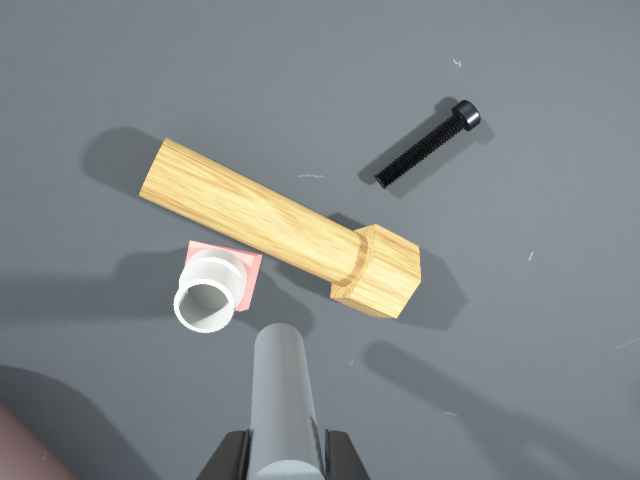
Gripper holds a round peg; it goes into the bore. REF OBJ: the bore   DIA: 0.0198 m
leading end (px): [279, 345]
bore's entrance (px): [204, 306]
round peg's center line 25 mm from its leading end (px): [281, 380]
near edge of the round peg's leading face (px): [284, 323]
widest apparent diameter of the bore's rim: 51 px
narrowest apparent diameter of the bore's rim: 45 px
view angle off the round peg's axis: 27°
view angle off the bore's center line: 29°
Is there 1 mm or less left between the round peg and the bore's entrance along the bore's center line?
no
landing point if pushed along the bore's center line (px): [280, 327]
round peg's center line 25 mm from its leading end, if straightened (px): [277, 385]
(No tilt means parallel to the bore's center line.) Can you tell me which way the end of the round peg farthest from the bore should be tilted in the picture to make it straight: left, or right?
Left
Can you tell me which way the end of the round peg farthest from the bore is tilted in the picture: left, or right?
Right
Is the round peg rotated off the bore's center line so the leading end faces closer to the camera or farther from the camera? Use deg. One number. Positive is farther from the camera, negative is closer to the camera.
+5
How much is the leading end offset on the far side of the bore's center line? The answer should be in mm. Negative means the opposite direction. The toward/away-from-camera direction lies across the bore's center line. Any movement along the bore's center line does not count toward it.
+3.1
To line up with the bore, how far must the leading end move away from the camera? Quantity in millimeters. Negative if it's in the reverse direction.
-3.1
